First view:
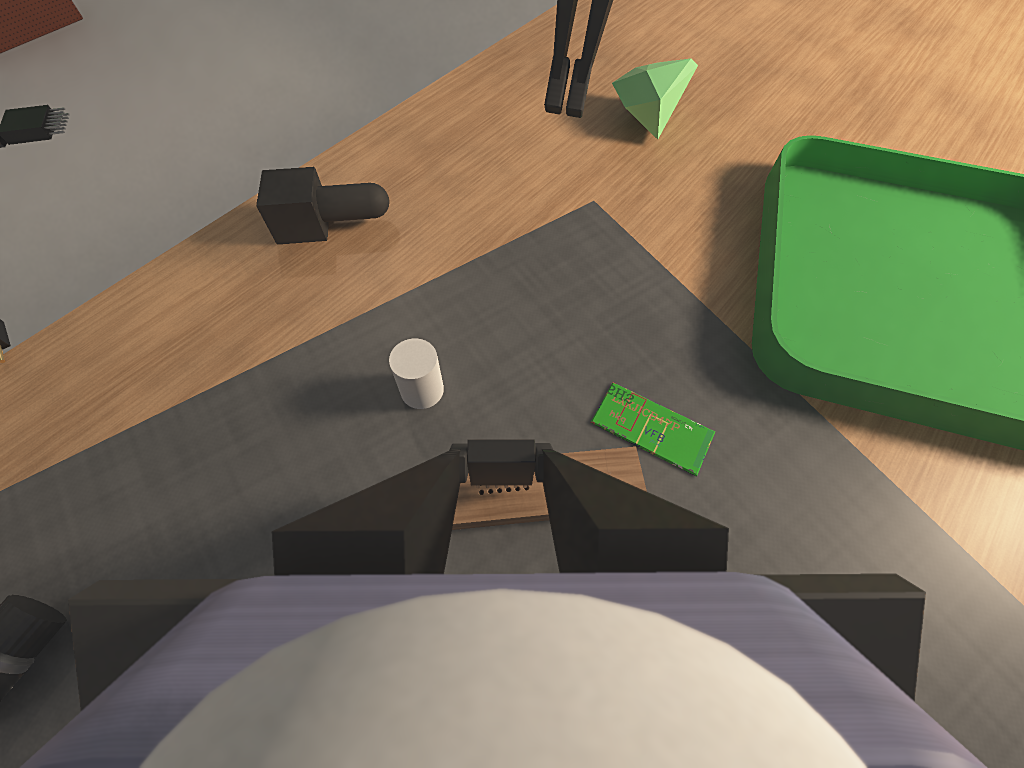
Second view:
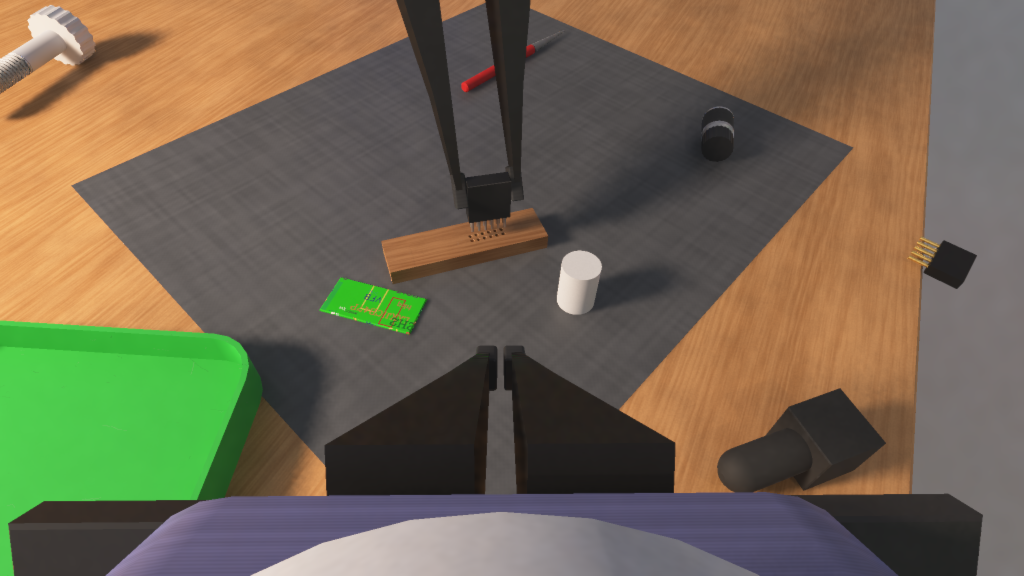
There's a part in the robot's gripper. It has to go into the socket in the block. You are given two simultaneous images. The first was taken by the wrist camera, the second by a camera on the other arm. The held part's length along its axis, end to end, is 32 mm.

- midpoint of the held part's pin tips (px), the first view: (501, 482)
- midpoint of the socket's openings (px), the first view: (503, 485)
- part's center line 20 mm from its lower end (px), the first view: (501, 463)
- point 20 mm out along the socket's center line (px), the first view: (503, 467)
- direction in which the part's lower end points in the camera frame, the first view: [-0.01, 0.47, 0.88]
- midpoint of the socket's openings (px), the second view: (486, 234)
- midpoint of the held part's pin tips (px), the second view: (488, 226)
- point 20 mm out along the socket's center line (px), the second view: (486, 207)
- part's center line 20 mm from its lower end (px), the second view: (488, 198)
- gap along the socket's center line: 0.0056 m
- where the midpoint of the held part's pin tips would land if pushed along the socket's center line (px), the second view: (488, 234)
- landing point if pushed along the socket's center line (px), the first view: (501, 486)

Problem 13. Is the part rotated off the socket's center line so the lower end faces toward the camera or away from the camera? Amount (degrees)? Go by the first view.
0°

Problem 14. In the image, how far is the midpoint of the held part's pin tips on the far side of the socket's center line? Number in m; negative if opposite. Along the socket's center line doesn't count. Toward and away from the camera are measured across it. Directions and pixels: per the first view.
-0.0005

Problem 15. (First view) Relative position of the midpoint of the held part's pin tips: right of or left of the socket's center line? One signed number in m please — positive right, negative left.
-0.0008

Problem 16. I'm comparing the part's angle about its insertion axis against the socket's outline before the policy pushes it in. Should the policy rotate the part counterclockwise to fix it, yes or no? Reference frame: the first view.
Yes.

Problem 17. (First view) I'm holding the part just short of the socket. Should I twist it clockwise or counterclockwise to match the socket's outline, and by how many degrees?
Counterclockwise, 5 degrees.

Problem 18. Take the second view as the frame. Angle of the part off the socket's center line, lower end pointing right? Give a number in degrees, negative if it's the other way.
0

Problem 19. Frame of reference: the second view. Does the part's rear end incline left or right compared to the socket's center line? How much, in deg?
0°
